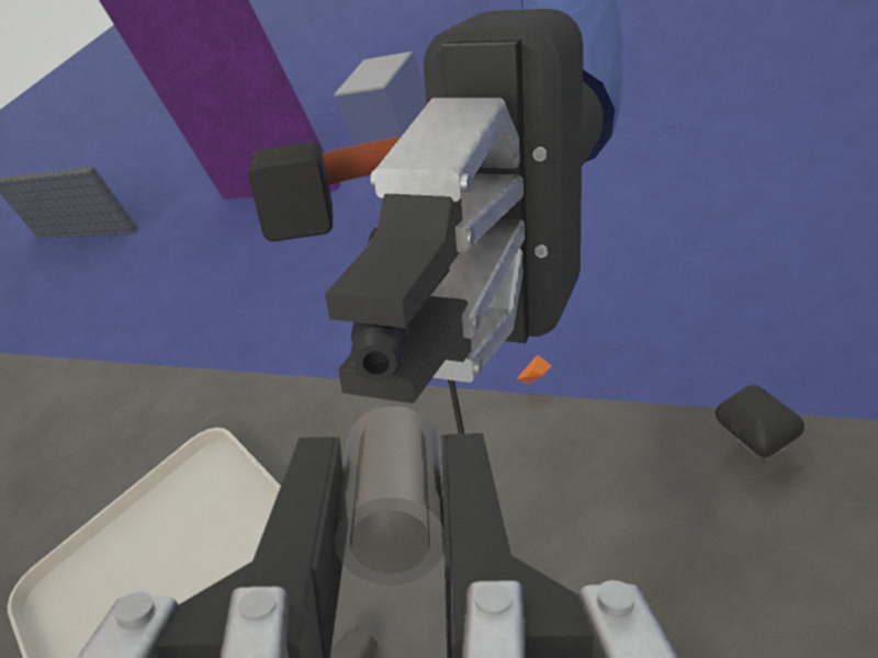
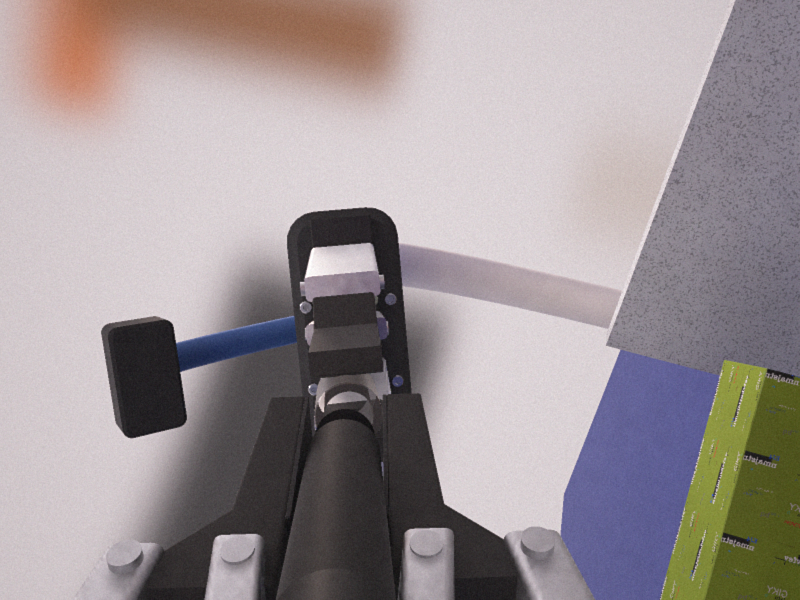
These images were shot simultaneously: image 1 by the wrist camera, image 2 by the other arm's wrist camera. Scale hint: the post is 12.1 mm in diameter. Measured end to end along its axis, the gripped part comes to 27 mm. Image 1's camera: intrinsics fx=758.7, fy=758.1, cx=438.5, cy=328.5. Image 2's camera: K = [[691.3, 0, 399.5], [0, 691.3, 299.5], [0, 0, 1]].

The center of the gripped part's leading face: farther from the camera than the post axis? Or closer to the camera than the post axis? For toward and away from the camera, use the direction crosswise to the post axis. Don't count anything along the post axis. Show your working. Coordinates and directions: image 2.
Image 2: leading end at (348, 416), post at (345, 433)
Image 1: leading end at (392, 444), post at (375, 363)
Let g be the gap along the axis, d the offset away from image 2's camera, and s the offset to the right in image 2
s ≈ 0.6 mm
In image 2 it looks 4.4 mm out along the axis: 0.29 g - 0.96 d + 0.01 s = 4.4
In image 1 it looks 14.9 mm out along the axis: 0.5 g - 0.26 d + 0.83 s = 14.9
Solving: g = 31.3 mm, d = 4.9 mm
So: Farther
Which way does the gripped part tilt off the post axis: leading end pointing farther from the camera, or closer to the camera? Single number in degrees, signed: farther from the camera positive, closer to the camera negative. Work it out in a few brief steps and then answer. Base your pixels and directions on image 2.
Leading end at (348, 416)
20 mm back along its center line: (347, 399)
If it were straight, that would be at (349, 396)
The difference has a component of 2.4 px farther from the camera
At about 3.5 px/mm, that's 2.4 / 3.5 = 0.7 mm
Its rear end leans asin(0.7 / 20) = 2° that way, so its leading end points closer to the camera
So: -2
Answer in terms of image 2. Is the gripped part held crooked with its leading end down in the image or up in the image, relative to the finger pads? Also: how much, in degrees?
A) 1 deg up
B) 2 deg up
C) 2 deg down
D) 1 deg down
B
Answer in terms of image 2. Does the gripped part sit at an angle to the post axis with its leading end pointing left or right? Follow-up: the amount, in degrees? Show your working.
Leading end at (348, 416)
20 mm back along its center line: (347, 399)
If it were straight, that would be at (349, 396)
The difference has a component of 2.4 px left
At about 3.58 px/mm, that's 2.4 / 3.58 = 0.7 mm
Its rear end leans asin(0.7 / 20) = 2° that way, so its leading end points right
So: 2 deg right
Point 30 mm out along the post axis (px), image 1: (366, 441)
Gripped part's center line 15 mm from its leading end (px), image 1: (391, 493)
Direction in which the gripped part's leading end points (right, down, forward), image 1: [-0.04, -0.42, 0.91]
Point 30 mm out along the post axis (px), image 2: (347, 398)
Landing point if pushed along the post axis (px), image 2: (347, 457)
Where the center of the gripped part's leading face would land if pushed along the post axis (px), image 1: (398, 362)
